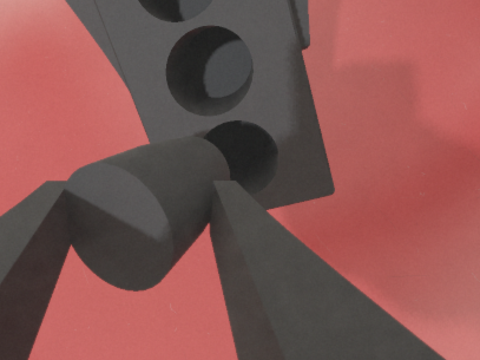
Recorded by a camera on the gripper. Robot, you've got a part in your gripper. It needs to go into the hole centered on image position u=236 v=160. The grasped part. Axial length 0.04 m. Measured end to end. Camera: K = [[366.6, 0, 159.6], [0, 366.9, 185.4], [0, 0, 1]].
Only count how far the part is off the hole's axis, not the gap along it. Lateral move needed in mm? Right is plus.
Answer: 12.6 mm

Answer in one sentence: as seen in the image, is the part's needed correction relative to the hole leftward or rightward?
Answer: Its needed correction is rightward.

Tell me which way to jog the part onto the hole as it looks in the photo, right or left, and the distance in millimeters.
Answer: Right, 12.6 millimeters

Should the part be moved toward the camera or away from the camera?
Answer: away from the camera

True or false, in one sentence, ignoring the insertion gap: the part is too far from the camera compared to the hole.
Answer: False, it is not too far from the camera.

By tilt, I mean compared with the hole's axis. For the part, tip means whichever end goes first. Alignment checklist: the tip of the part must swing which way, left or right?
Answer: left
